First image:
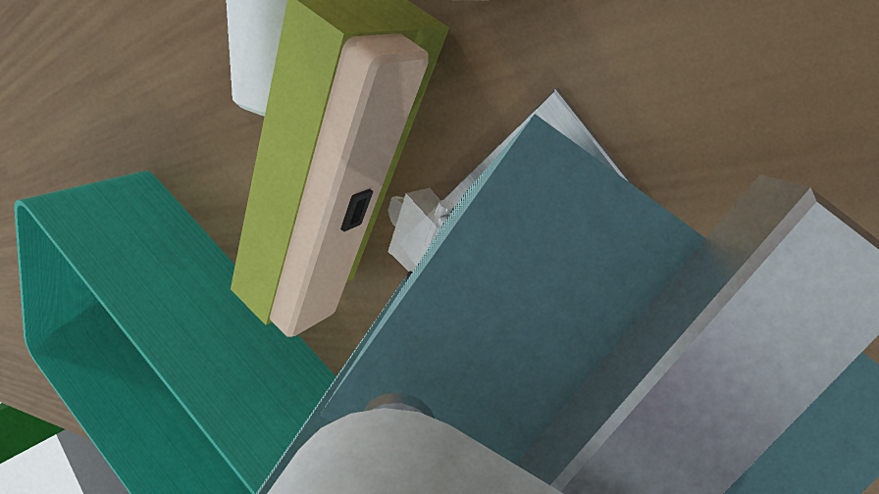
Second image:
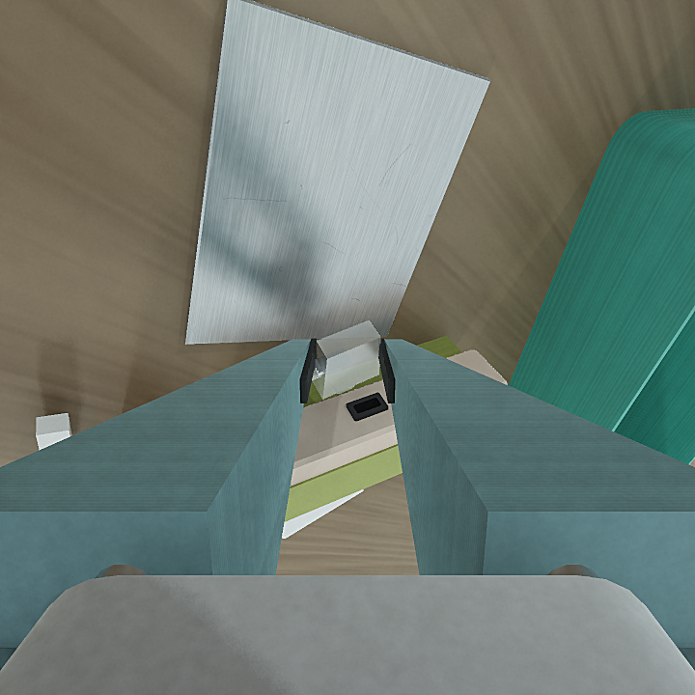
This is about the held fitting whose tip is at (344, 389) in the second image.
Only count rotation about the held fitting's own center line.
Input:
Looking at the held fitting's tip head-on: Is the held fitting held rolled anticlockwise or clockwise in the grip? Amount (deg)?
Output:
28.1° clockwise
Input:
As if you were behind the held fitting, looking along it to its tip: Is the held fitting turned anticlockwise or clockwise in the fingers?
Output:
Anticlockwise
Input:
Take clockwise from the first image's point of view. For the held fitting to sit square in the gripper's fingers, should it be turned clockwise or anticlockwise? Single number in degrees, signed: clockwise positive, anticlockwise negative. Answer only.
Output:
28.1
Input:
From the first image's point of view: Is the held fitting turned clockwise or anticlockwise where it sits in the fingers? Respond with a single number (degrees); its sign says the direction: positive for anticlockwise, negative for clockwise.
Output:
28.1
